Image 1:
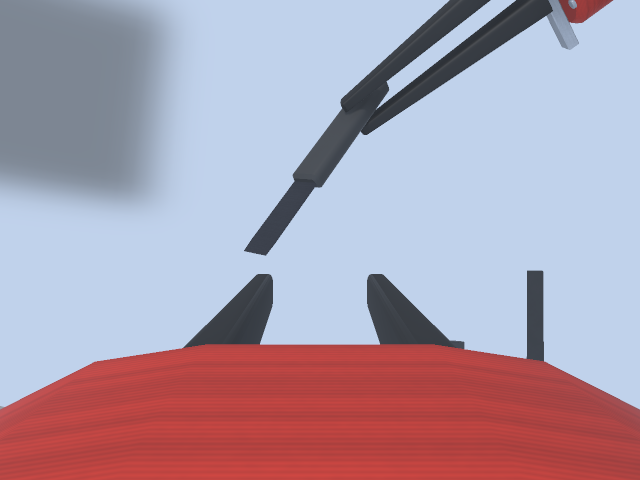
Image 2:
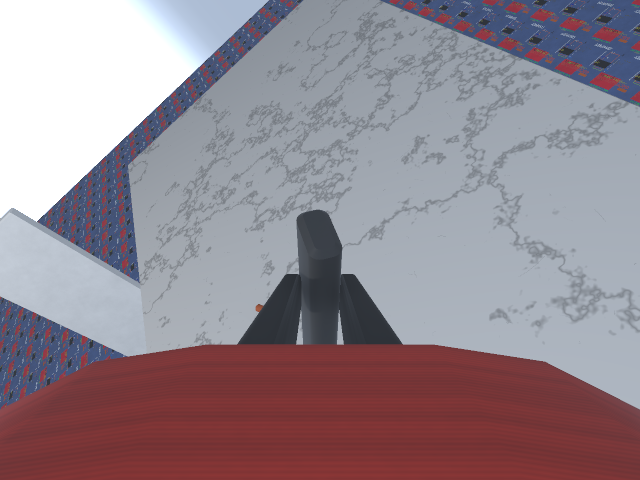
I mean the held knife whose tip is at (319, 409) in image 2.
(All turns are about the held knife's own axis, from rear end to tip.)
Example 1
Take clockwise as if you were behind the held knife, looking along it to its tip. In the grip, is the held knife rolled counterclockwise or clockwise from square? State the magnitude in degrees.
17 degrees counterclockwise
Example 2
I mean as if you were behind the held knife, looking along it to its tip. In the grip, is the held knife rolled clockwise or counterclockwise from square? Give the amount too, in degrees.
17 degrees counterclockwise
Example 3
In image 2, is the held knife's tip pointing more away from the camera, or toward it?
Away
